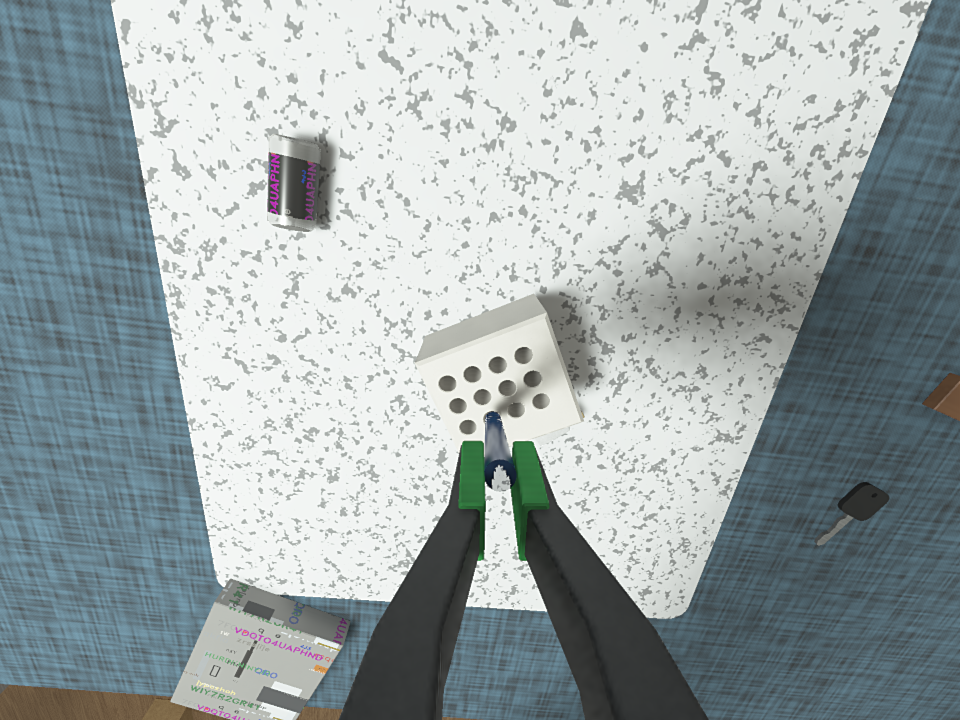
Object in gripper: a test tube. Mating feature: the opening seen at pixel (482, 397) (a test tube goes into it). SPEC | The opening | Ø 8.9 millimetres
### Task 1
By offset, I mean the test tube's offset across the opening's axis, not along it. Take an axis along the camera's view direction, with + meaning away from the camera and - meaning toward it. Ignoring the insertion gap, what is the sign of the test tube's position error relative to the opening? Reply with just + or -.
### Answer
+
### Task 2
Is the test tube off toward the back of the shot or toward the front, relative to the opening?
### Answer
Toward the back
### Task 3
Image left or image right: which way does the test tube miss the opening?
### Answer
Image right
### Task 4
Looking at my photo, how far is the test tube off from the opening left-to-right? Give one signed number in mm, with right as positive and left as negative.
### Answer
+5 mm
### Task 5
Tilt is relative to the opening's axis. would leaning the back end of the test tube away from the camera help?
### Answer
yes
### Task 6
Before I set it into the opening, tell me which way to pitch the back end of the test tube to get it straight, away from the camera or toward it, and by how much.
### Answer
Away from the camera by 21°
